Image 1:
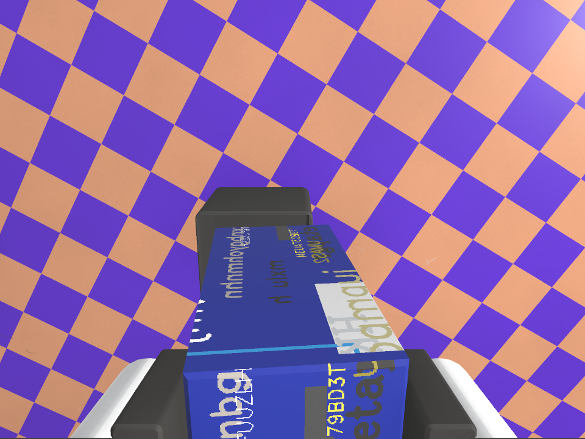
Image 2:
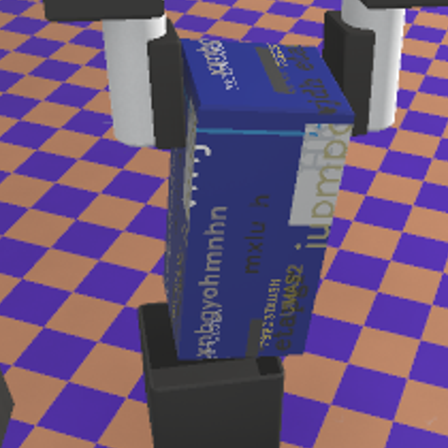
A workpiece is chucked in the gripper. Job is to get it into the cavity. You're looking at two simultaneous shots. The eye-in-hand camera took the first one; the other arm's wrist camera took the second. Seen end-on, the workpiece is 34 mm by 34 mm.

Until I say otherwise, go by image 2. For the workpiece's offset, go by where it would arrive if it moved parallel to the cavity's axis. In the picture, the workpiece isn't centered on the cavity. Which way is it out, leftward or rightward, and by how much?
Rightward, 6.3 mm
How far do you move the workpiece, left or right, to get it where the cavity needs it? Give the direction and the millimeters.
6.3 mm left
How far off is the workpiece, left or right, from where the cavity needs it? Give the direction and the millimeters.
6.3 mm right
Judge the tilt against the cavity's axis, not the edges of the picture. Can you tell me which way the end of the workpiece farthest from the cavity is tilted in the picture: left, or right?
Right
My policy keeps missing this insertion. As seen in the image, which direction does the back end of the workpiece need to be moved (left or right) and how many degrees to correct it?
Left, 6 degrees
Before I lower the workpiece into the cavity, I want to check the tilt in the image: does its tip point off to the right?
No
